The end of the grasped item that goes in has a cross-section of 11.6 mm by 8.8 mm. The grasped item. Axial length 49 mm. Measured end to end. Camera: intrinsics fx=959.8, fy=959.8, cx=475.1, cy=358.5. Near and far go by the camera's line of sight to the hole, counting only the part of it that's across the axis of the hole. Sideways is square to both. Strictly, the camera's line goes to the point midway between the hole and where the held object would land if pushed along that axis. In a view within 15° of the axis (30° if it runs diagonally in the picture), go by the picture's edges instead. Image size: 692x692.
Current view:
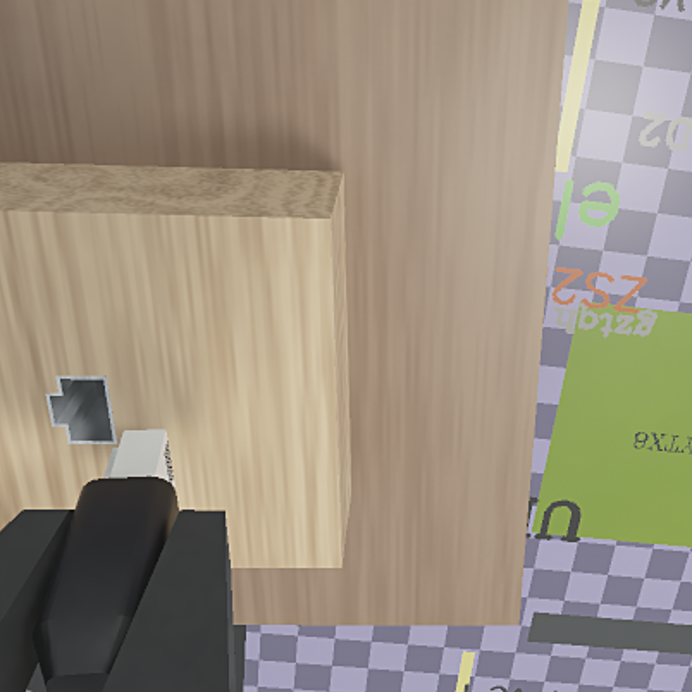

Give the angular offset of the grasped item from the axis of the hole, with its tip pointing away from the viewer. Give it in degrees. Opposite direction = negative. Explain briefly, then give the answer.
If it were straight, the grasped item would be seen about 37° from end-on
It's seen about 39° from end-on
Its back end leans 39 - 37 = 2° away from the viewer, so its tip points toward the viewer
So: -2
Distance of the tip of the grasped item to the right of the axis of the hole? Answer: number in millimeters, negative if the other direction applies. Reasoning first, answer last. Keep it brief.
Tip at [150, 457], hole at [87, 410]
Gap along the axis ≈ 7.1 mm
Pushed straight in, it lands at [160, 434]
Its miss has a component of 76.3 px to the right
Scale that way ≈ 6.14 px/mm
Offset = 76.3 / 6.14 = 12.4 mm
So: +12.4
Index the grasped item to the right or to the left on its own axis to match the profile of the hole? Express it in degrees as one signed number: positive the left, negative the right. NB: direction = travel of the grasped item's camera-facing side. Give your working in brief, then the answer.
Across its tip, its midline runs from [122, 458] to [177, 456]
Matched to the hole, that would run from [122, 458] to [177, 456]
So it's rolled about 0°
So: 0
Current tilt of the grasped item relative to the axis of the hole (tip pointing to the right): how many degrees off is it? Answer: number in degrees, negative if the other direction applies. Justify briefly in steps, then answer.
Tip at [150, 457]
30 mm back along its center line: [115, 590]
If it were straight, that would be at [93, 578]
The difference has a component of 26.1 px to the right
At about 7.46 px/mm, that's 26.1 / 7.46 = 3.5 mm
Its back end leans asin(3.5 / 30) = 7° that way, so its tip points to the left
So: -7
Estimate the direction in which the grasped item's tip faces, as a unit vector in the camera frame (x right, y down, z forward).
[-0.13, -0.53, 0.84]
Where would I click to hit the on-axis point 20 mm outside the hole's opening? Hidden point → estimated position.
[44, 478]
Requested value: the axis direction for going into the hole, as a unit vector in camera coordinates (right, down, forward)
[-0.04, -0.46, 0.89]
